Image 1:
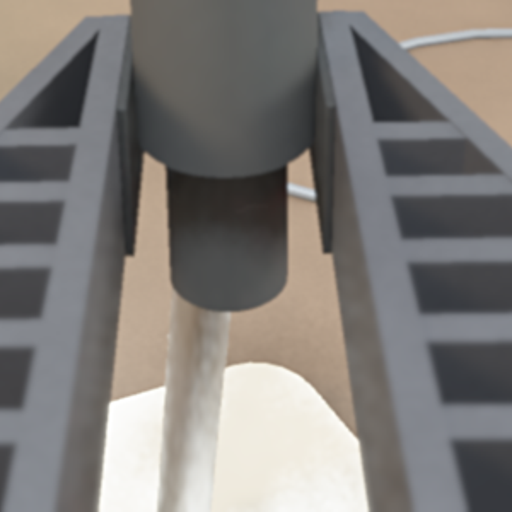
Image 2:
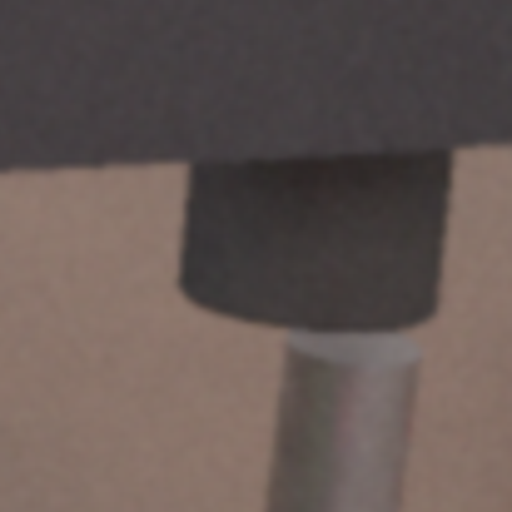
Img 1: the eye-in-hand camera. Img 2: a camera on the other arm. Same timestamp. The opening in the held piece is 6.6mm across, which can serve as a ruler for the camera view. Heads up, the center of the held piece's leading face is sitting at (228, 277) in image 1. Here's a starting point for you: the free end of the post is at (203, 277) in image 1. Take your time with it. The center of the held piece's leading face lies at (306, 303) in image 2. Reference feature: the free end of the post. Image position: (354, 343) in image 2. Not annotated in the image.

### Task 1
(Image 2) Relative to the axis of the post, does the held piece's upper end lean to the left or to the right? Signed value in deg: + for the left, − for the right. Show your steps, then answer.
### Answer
Leading end at (306, 303)
10 mm back along its center line: (329, 80)
If it were straight, that would be at (334, 84)
The difference has a component of 6.2 px to the left
At about 23.15 px/mm, that's 6.2 / 23.15 = 0.3 mm
Its upper end leans asin(0.3 / 10) = 2° that way, so its leading end points to the right
Answer: 2
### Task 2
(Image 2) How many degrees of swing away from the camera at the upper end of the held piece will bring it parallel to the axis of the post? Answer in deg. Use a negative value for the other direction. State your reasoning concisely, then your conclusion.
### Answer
If it were straight, the held piece would be seen about 72° from end-on
It's seen about 77° from end-on
Its upper end leans 77 - 72 = 5° further from the camera, so its leading end points nearer to the camera
Answer: -5
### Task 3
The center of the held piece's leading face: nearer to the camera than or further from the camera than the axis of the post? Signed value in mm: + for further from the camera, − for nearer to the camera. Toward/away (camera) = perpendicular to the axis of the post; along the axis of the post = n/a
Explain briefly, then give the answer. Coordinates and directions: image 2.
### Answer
Image 2: leading end at (306, 303), post at (354, 343)
Image 1: leading end at (228, 277), post at (203, 277)
Let g be the gap along the axis, d the offset away from image 2's camera, and s the offset to the right in image 2
s ≈ -2.3 mm
In image 2 it looks 1.5 mm out along the axis: 0.95 g + 0.31 d = 1.5
In image 1 it looks 2.5 mm across the axis (right is positive): -0.95 d + 0.31 s = 2.5
Solving: g = 2.7 mm, d = -3.4 mm
Answer: -3.4
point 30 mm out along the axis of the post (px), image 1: (226, 6)
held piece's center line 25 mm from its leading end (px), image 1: (224, 46)
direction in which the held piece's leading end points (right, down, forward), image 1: [0.03, 0.90, 0.44]
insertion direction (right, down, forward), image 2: [-0.10, 0.95, 0.29]
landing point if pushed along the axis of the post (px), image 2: (299, 360)
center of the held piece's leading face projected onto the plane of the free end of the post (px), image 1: (226, 299)
